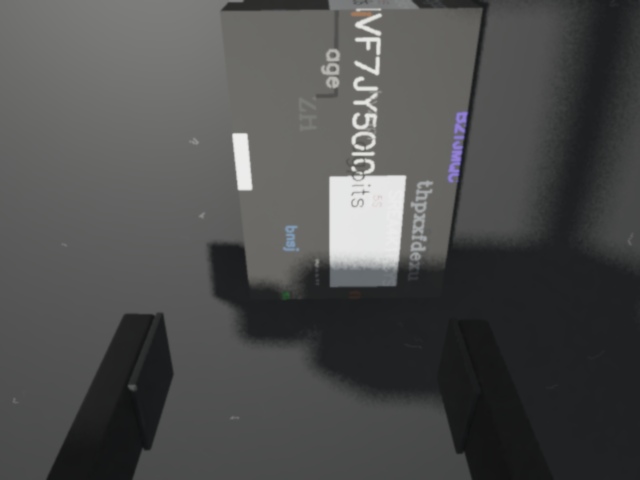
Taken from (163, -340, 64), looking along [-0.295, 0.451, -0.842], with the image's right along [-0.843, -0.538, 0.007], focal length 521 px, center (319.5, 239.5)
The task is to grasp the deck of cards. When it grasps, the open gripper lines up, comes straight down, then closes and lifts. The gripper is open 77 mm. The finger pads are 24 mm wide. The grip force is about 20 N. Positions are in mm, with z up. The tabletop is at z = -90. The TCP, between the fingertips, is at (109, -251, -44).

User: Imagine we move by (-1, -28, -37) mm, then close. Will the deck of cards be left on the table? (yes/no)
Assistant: no

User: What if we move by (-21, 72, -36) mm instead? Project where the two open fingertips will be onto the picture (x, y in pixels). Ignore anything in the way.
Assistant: (165, 411) and (351, 413)

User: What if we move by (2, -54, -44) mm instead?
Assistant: (270, 129) and (521, 136)
